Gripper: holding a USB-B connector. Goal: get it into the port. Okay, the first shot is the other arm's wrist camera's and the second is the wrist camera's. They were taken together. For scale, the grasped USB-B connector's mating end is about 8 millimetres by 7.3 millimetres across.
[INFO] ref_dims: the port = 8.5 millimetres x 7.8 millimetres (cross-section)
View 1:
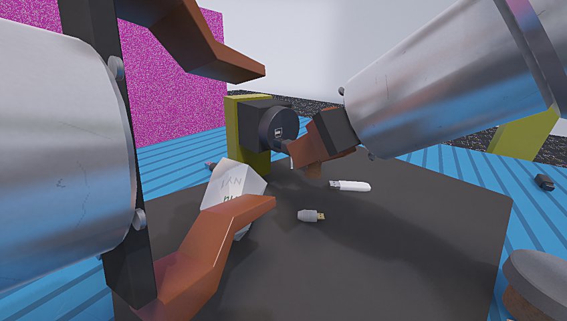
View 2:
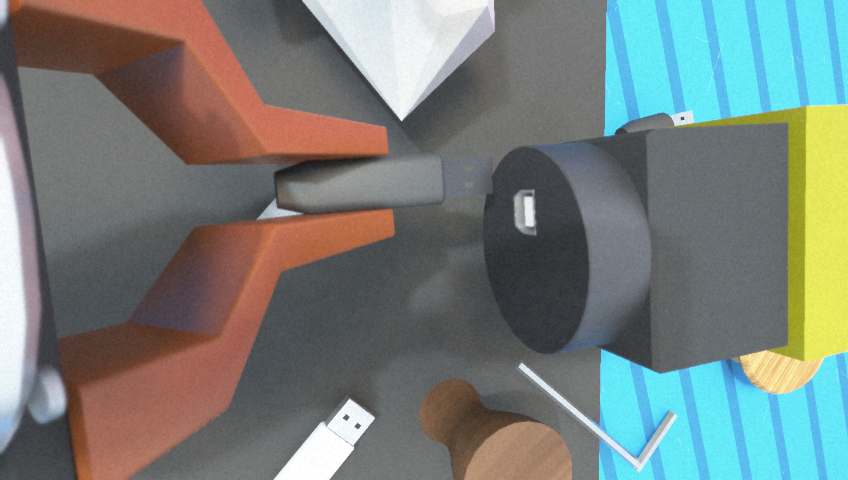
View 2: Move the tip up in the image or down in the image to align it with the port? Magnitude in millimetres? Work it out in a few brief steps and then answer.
Tip at (485,175), port at (524,211)
Gap along the axis ≈ 6.0 mm
Pushed straight in, it lands at (509,173)
Its miss has a component of 39.1 px up in the image
Scale that way ≈ 4.51 px/mm
Offset = 39.1 / 4.51 = 8.7 mm
=> 8.7 mm down
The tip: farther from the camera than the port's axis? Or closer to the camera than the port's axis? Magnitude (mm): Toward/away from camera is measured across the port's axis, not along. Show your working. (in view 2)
View 2: tip at (485,175), port at (524,211)
View 1: tip at (275,142), port at (278,132)
Let g be the gap along the axis, d the offset away from view 2's camera, and s the offset downward in view 2
s ≈ -8.7 mm
In view 2 it looks 7.7 mm out along the axis: 0.87 g + 0.49 d + 0.02 s = 7.7
In view 1 it looks 8.8 mm across the axis (down is positive): 0.89 d - 0.45 s = 8.8
Solving: g = 6.0 mm, d = 5.5 mm
=> 5.5 mm farther
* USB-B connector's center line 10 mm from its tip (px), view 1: (283,145)
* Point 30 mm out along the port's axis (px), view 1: (301,141)
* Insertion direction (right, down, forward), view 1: [-0.70, -0.33, 0.63]
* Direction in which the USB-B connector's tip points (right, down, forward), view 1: [-0.70, -0.33, 0.63]
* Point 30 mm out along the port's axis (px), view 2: (392,224)
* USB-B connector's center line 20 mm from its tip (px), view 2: (399,181)
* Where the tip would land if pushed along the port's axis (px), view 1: (271,140)
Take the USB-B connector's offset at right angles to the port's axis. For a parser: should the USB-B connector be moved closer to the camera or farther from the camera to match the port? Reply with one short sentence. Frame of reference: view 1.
It should be moved farther from the camera.
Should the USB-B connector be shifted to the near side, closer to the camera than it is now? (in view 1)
No
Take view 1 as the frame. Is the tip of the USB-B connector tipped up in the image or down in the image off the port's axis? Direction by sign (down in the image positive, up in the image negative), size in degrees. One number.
0
